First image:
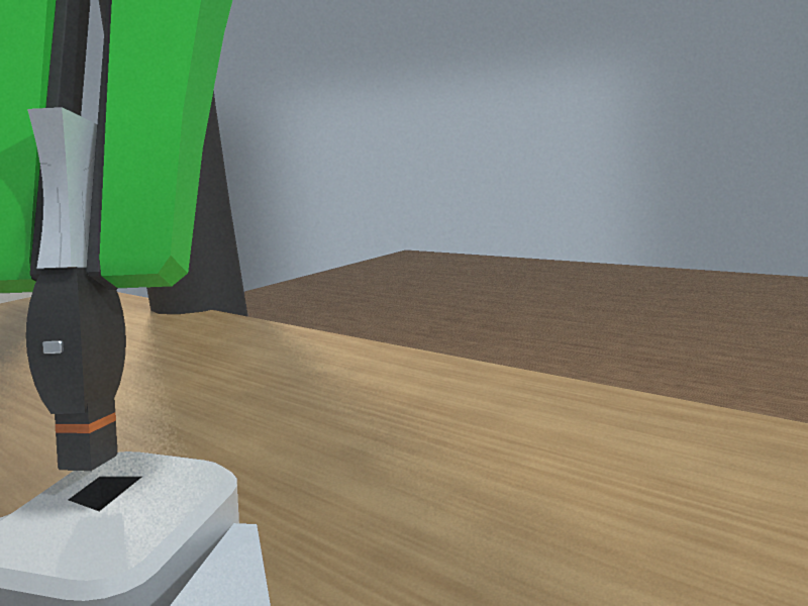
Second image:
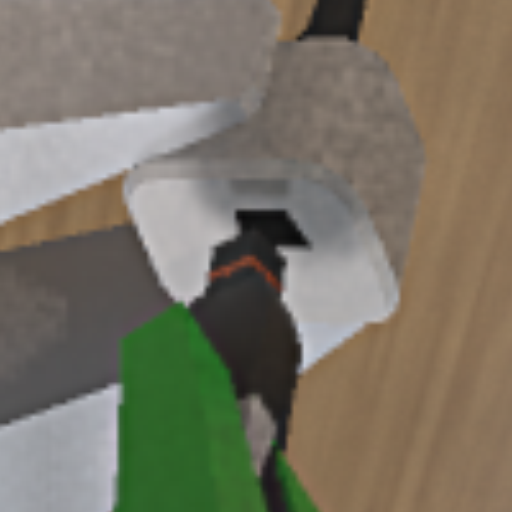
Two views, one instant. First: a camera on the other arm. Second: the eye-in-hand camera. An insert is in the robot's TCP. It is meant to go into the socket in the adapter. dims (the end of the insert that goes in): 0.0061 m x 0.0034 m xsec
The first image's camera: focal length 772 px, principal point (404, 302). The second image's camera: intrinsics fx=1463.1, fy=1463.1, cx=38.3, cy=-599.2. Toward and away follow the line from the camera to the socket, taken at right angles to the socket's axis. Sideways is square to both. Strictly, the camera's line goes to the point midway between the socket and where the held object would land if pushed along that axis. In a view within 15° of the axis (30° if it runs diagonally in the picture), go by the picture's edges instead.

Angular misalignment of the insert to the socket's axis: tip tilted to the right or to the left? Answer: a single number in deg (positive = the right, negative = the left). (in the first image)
-2.5

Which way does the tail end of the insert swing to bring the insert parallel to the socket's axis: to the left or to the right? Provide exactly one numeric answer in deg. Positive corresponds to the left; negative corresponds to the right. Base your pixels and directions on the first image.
2.5

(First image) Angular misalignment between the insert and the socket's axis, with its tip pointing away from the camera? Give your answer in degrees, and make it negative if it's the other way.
-12.7

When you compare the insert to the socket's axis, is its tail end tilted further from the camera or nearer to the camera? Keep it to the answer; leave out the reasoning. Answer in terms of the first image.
Further

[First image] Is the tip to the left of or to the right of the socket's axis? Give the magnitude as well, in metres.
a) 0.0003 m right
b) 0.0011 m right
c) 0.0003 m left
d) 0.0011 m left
d

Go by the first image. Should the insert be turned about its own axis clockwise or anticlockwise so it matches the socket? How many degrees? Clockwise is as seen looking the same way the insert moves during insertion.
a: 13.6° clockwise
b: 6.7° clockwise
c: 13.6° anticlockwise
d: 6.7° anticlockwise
a

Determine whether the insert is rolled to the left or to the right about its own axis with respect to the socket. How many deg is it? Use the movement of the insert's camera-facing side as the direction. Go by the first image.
13.6° right
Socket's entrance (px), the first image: (102, 490)
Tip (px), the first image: (86, 463)
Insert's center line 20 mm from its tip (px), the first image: (74, 247)
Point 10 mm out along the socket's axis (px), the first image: (92, 391)
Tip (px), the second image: (245, 252)
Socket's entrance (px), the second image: (268, 229)
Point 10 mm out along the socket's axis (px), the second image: (237, 328)
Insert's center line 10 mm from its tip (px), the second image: (231, 344)
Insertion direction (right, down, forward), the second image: [0.39, -0.32, 0.87]
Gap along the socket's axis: 0.0031 m
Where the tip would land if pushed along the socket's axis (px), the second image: (255, 223)
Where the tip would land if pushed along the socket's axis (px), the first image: (90, 494)
